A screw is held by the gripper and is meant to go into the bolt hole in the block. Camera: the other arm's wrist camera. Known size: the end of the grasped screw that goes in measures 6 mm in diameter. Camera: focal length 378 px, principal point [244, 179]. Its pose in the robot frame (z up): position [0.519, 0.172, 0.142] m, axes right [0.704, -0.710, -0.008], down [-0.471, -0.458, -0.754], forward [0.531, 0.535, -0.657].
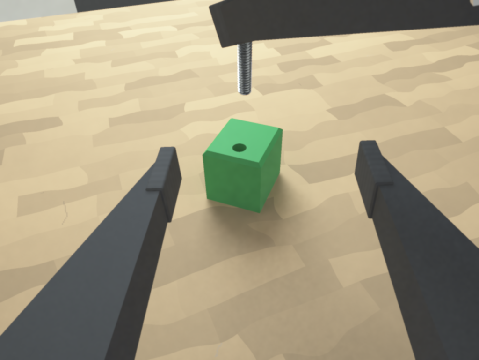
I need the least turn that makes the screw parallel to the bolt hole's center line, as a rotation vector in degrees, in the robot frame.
[-7, 7, 0]
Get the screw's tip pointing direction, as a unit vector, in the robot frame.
[0.11, 0.13, -0.99]
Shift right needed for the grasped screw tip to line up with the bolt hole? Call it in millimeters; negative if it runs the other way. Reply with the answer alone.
-2.9
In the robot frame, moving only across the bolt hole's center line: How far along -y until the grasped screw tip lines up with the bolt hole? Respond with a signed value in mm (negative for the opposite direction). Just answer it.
-1.6
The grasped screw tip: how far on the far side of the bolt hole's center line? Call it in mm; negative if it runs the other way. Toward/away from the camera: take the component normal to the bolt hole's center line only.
0.6
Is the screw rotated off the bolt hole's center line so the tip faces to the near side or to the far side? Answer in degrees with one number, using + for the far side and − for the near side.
10
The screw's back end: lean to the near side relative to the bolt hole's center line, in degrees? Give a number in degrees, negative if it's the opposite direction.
10
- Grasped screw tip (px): [244, 91]
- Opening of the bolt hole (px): [239, 147]
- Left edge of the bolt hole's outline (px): [232, 147]
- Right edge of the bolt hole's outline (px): [246, 147]
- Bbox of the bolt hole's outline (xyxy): [232, 143, 246, 152]
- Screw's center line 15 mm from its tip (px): [244, 61]
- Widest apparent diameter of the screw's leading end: 13 px
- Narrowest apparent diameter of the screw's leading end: 8 px
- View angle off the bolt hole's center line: 54°
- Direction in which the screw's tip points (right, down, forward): [0.00, 0.63, 0.78]
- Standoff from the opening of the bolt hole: 29.9 mm
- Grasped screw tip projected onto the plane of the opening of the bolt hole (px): [245, 146]
